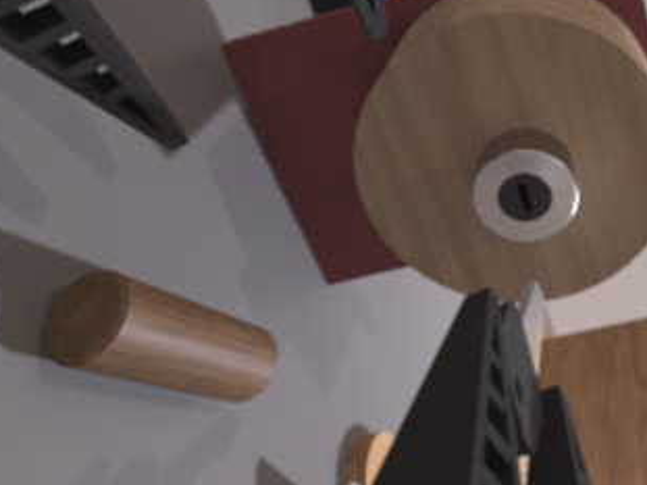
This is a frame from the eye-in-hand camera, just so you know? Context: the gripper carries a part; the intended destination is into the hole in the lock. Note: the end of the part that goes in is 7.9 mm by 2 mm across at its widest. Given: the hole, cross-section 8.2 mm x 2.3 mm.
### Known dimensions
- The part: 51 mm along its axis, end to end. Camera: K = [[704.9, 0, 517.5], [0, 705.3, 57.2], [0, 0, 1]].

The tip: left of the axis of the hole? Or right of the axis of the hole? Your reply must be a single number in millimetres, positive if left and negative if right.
-4

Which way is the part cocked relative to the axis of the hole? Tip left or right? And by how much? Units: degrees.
6° right

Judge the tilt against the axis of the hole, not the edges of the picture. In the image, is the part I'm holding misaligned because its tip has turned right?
Yes

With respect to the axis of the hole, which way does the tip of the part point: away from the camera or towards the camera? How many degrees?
19° away

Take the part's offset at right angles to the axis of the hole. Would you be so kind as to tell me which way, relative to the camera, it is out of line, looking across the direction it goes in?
Away from the camera

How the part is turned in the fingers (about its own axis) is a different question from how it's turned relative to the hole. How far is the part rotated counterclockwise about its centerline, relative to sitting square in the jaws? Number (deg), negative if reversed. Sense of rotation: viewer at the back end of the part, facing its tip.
-11

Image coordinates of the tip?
(537, 294)

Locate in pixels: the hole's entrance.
(524, 197)

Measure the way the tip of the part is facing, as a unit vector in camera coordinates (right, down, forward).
[0.12, 0.01, 0.99]

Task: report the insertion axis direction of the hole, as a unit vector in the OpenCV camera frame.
[0.03, -0.33, 0.94]

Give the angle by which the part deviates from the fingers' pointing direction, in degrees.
27

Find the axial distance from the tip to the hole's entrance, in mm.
24

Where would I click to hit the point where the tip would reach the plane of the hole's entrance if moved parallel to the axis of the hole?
(538, 234)
